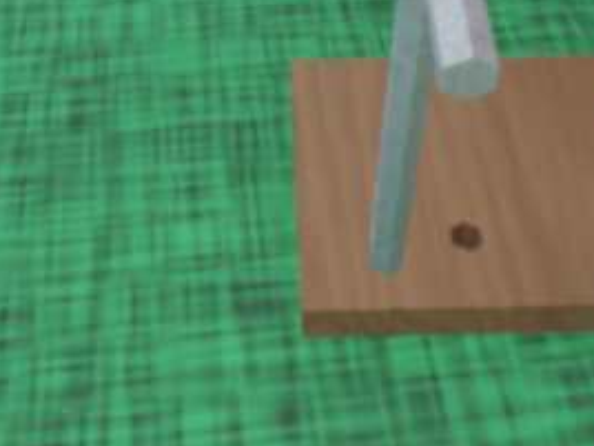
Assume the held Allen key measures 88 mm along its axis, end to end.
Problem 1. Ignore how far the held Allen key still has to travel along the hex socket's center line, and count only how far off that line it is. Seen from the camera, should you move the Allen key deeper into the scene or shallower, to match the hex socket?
Deeper

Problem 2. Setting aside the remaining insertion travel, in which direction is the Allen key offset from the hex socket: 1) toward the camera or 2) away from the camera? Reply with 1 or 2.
1

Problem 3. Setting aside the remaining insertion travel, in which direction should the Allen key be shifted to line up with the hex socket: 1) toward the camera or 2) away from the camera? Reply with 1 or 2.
2

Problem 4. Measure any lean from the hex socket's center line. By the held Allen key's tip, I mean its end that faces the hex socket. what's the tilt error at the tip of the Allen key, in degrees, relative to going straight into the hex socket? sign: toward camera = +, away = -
-2.2°

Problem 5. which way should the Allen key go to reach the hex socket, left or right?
right

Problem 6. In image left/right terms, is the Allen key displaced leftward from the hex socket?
Yes
